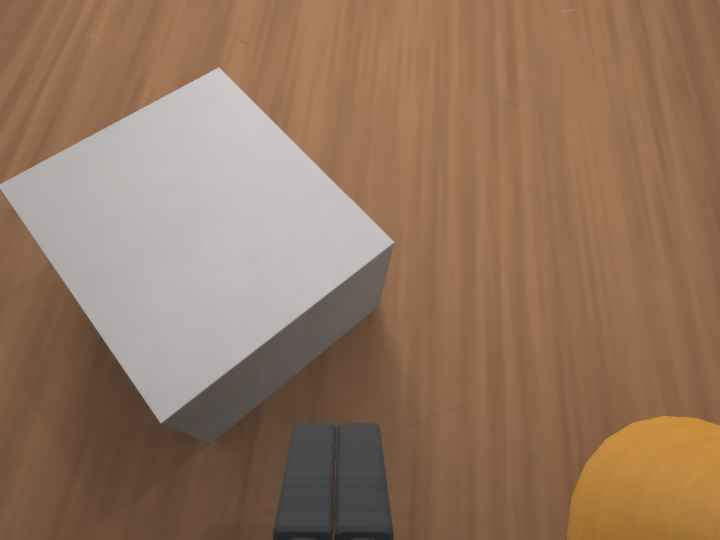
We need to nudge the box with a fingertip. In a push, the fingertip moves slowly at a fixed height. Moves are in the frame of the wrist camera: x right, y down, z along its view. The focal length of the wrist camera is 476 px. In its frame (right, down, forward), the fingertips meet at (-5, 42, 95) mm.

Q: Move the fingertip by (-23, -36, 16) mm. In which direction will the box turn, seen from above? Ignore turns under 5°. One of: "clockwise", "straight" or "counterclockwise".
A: straight

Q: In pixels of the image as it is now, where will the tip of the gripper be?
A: (239, 294)

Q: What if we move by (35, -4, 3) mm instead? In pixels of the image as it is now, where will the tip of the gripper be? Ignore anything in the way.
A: (506, 451)

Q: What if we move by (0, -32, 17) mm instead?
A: (339, 313)

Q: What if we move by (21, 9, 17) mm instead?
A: (428, 483)

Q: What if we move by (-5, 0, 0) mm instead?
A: (308, 479)
